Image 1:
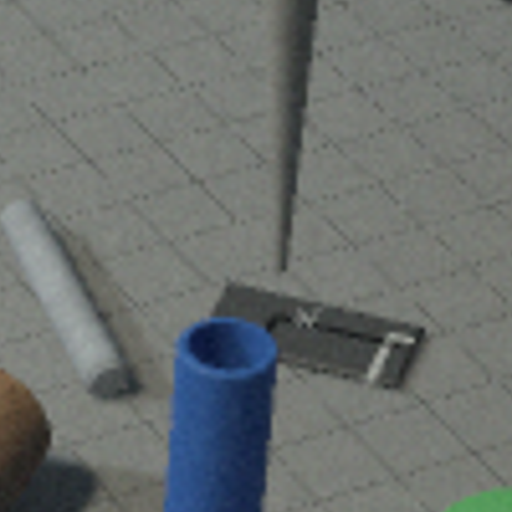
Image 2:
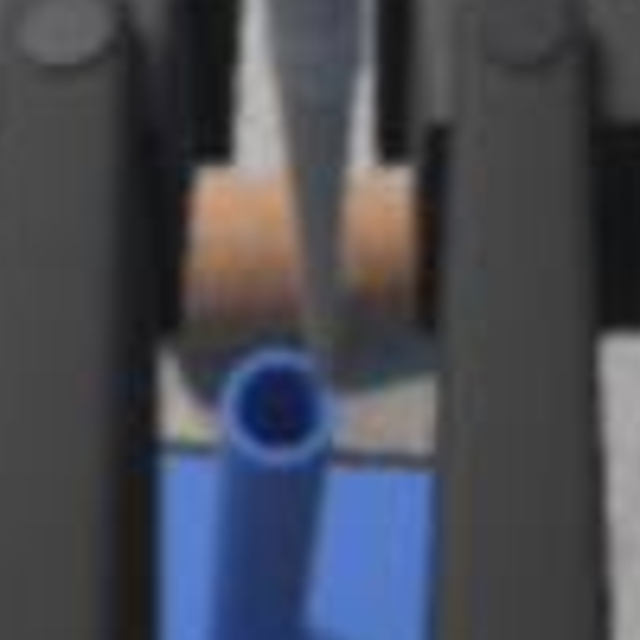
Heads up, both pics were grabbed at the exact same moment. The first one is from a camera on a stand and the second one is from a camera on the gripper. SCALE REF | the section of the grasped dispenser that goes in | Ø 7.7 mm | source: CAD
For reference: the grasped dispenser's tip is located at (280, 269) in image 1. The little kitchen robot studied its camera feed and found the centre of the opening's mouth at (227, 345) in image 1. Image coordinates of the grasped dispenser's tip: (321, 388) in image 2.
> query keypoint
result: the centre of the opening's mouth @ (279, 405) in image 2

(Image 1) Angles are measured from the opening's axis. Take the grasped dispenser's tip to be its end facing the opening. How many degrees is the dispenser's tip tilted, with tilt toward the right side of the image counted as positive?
2.4°
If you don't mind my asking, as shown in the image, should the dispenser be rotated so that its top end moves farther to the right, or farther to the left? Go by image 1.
Its top end should move 2.4° farther to the right.
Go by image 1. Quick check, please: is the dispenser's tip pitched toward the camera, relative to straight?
No
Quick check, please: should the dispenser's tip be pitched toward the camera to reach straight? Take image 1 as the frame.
Yes
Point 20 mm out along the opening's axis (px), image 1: (238, 214)
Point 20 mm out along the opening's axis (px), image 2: (291, 304)
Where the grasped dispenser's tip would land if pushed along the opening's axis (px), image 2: (313, 446)
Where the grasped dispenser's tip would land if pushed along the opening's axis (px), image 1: (273, 345)
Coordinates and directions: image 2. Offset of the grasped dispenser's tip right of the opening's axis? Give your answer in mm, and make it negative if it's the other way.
4.2
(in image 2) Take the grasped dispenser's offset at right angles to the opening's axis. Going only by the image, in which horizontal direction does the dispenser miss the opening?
Rightward
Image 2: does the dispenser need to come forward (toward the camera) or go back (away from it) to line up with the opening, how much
back, 3.9 mm
